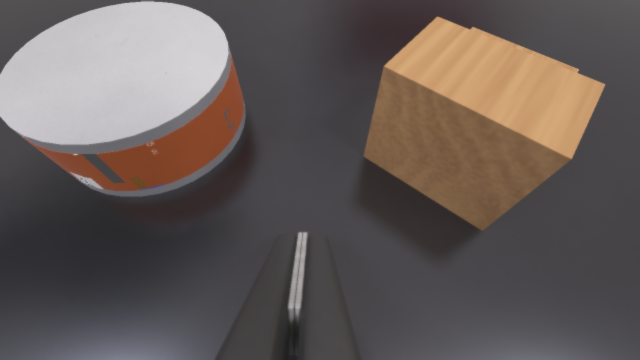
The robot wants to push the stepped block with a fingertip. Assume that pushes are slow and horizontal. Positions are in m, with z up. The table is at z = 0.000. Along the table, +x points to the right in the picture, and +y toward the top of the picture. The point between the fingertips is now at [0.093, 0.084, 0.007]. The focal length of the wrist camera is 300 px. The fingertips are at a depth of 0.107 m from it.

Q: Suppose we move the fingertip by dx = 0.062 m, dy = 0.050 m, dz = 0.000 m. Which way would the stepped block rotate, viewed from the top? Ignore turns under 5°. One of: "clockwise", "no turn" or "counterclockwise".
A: no turn

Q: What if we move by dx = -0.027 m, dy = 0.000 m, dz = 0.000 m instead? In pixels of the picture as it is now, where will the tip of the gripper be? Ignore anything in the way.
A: [226, 252]
